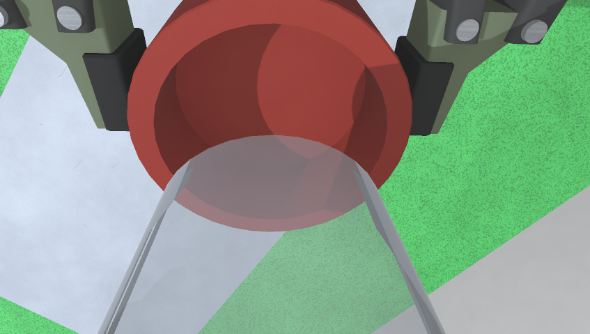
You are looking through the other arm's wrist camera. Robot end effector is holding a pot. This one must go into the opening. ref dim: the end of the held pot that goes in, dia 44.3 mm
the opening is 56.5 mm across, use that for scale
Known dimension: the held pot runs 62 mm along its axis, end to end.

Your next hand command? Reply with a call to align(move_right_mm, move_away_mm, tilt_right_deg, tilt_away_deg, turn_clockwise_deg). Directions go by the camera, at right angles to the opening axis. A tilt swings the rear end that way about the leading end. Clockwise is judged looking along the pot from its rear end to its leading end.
align(0.1, -4.5, 0, 0, 0)
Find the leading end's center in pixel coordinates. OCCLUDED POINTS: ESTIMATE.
(272, 225)
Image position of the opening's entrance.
(272, 141)
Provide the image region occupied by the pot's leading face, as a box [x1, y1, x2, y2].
[160, 135, 380, 285]
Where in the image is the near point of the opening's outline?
(271, 23)
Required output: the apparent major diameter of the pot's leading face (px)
220
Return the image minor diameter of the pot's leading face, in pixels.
150
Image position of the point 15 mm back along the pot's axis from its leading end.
(272, 292)
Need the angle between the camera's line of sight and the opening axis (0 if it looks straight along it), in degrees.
35
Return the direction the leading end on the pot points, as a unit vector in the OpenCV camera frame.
[-0.03, -0.63, 0.77]
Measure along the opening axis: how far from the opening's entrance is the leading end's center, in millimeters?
23.2 mm
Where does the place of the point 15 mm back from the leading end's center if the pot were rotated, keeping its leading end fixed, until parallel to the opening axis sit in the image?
(272, 292)
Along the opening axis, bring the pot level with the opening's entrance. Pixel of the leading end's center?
(271, 156)
